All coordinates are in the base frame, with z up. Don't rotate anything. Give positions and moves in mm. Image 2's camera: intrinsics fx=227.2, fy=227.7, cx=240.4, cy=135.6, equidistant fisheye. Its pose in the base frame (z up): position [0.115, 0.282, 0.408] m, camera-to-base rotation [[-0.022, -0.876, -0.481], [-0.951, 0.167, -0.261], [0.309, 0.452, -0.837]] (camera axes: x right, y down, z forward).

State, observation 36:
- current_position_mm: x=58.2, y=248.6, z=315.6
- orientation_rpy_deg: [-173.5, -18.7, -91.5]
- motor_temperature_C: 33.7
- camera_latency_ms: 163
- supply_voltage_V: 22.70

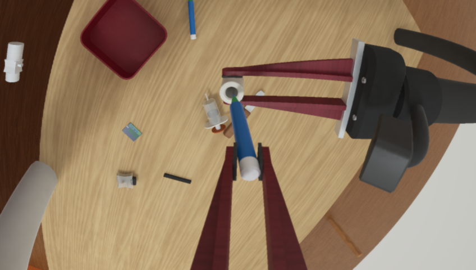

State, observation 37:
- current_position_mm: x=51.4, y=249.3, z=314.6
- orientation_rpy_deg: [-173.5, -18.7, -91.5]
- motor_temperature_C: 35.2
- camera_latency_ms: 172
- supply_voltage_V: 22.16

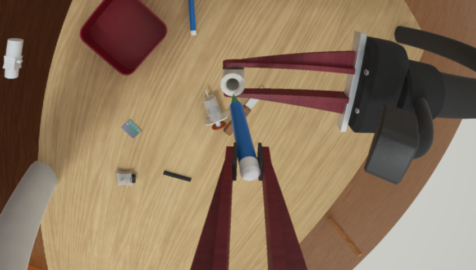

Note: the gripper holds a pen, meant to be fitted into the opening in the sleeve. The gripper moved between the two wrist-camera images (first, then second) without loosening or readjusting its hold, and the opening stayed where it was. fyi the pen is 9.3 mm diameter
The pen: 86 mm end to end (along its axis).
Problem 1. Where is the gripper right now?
x=51.4, y=249.3, z=314.6
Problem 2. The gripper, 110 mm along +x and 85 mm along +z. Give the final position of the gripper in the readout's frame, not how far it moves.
x=161.4, y=249.3, z=399.6
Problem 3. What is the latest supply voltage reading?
22.16 V
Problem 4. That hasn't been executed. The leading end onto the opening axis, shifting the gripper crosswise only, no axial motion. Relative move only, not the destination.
x=7.9, y=0.6, z=0.7
